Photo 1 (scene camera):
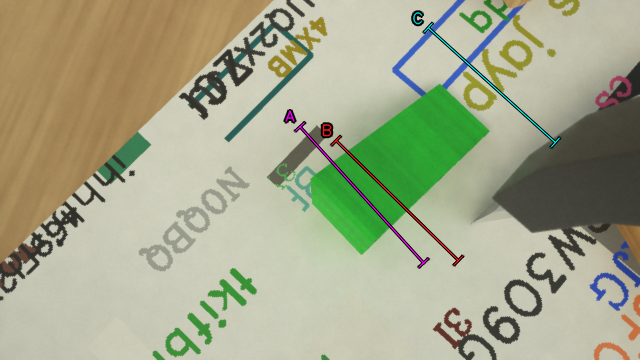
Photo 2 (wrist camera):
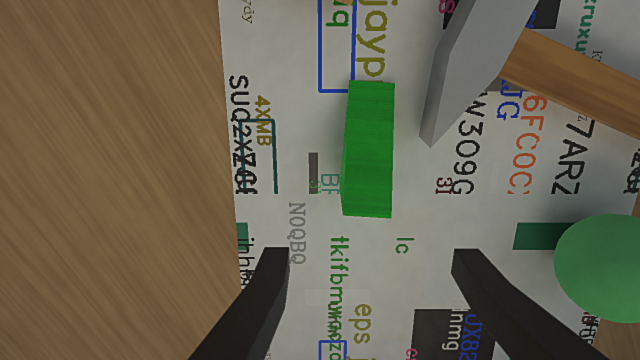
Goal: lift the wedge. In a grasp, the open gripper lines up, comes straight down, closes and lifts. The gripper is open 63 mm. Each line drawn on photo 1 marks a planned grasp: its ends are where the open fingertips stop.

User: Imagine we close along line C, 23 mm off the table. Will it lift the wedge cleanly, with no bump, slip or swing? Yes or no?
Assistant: No
